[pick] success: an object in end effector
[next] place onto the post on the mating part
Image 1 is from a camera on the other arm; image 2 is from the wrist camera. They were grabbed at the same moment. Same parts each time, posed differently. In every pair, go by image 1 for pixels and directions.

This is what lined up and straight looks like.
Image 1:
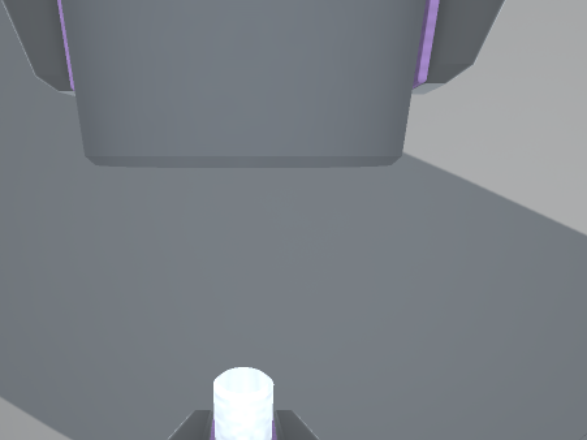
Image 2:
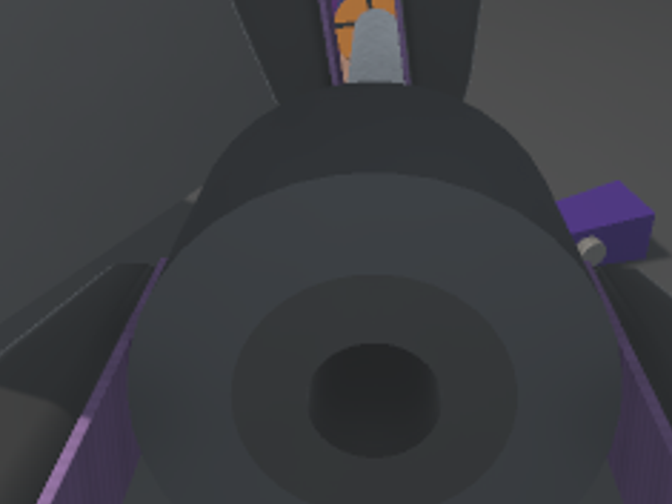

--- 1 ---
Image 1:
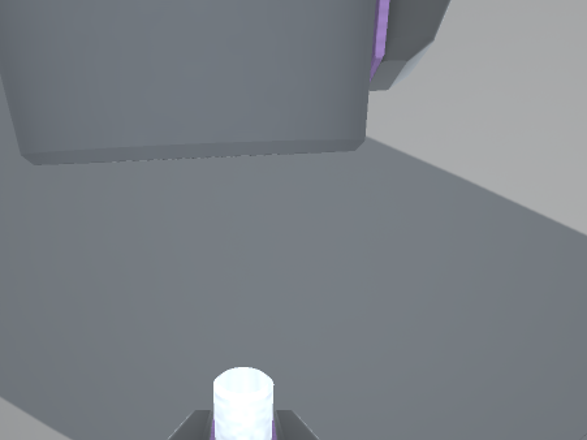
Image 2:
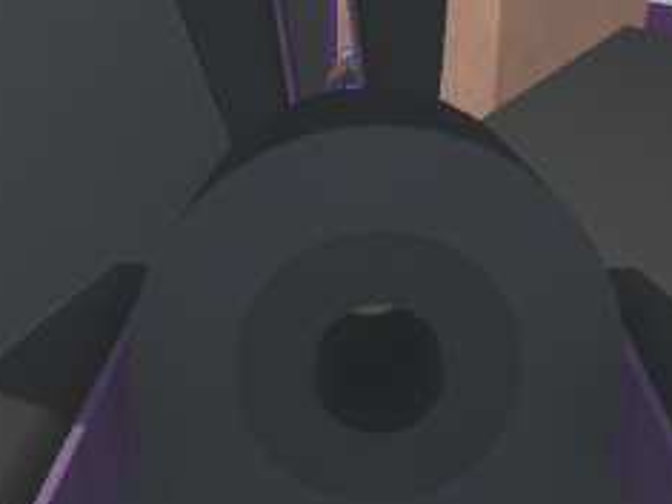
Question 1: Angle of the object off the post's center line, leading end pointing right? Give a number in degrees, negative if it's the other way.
2
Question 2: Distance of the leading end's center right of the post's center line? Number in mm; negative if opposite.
-5
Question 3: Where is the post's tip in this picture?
(243, 379)
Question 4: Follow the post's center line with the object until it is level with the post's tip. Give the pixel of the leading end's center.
(209, 390)

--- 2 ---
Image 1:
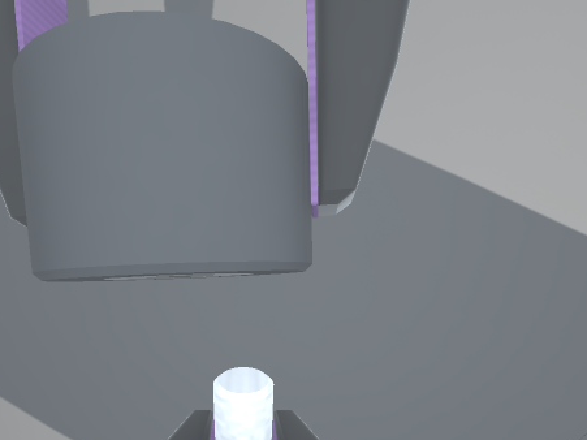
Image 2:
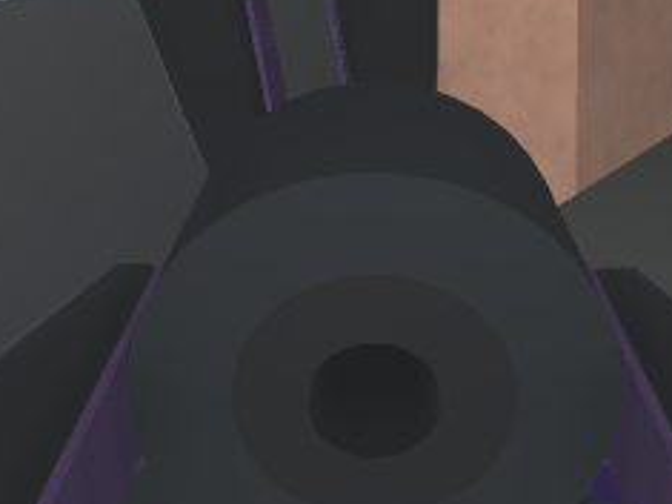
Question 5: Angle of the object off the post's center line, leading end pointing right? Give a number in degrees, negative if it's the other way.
1
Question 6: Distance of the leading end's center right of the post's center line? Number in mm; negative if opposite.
-8
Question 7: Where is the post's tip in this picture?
(243, 379)
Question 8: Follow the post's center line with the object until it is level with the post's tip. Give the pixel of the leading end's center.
(187, 378)

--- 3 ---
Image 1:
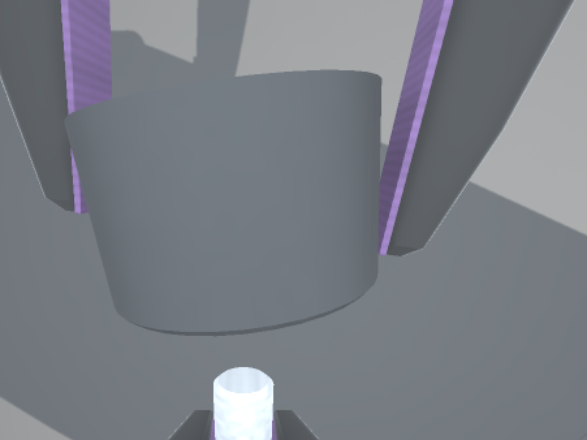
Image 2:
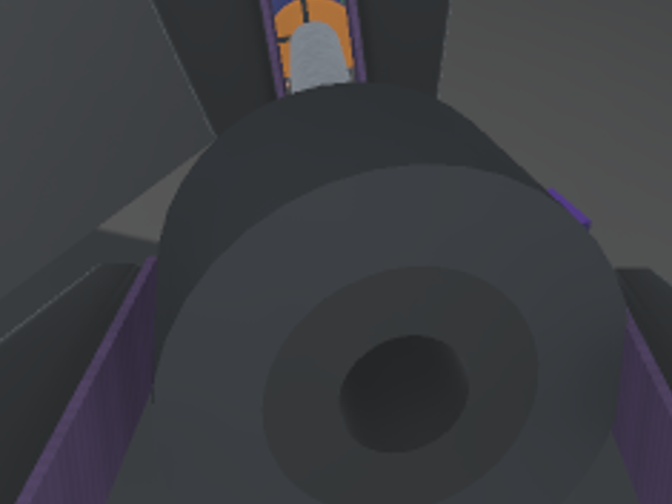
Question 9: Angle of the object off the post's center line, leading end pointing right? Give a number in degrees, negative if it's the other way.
7
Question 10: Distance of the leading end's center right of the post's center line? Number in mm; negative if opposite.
0
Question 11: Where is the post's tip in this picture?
(243, 379)
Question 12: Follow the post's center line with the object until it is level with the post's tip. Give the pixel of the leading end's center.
(244, 373)
